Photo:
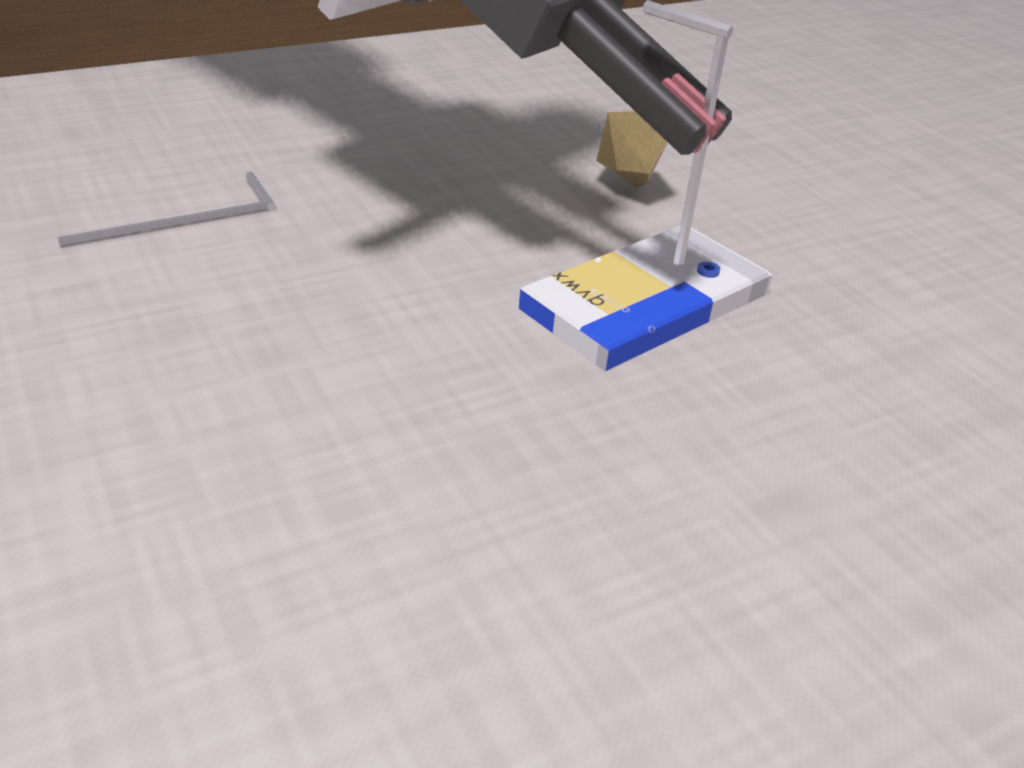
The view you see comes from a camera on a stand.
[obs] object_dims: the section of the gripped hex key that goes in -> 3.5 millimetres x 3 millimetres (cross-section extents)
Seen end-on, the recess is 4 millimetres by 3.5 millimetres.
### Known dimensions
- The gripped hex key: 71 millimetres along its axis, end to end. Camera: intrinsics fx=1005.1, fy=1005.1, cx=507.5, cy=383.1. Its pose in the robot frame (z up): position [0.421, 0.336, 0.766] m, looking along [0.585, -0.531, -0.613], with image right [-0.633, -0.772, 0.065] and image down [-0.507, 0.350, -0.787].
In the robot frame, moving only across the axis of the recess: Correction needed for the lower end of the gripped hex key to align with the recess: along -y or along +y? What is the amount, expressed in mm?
18.7 mm -y
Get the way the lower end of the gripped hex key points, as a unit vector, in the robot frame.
[0.00, 0.00, -1.00]
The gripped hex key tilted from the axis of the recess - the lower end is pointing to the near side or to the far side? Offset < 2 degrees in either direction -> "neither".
neither
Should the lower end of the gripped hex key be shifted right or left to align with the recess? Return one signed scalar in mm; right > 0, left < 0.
9.4
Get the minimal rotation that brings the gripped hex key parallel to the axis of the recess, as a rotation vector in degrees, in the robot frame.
[0, 0, 0]
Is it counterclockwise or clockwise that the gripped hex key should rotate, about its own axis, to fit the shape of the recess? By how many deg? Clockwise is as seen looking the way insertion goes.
Can't tell exactly from this view: somewhere between 24 degrees clockwise and 17 degrees counterclockwise. I'd look again from closer, or from another side.
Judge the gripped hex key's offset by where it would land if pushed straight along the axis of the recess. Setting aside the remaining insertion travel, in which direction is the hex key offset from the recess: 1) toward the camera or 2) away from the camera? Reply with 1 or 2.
1
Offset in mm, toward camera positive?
16.3 mm
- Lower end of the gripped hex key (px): [678, 262]
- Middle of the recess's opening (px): [709, 267]
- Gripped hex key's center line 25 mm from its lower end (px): [693, 186]
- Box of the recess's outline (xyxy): [703, 264, 715, 270]
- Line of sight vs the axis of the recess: 60 degrees
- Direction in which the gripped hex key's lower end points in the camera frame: [-0.07, 0.79, 0.61]
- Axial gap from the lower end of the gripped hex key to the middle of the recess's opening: 9.0 mm
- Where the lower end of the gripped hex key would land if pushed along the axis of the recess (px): [673, 287]
